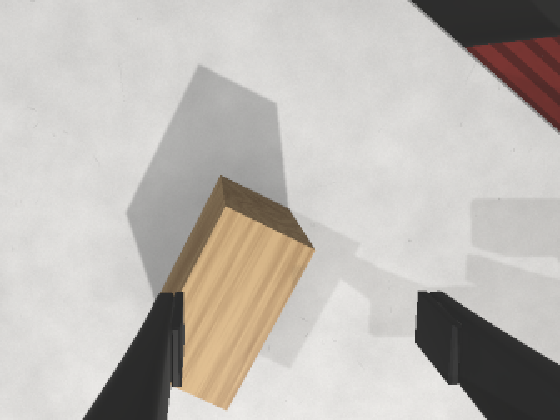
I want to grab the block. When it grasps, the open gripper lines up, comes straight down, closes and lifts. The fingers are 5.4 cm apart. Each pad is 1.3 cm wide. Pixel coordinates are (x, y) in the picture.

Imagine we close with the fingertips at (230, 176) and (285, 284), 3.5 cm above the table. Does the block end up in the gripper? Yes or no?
No
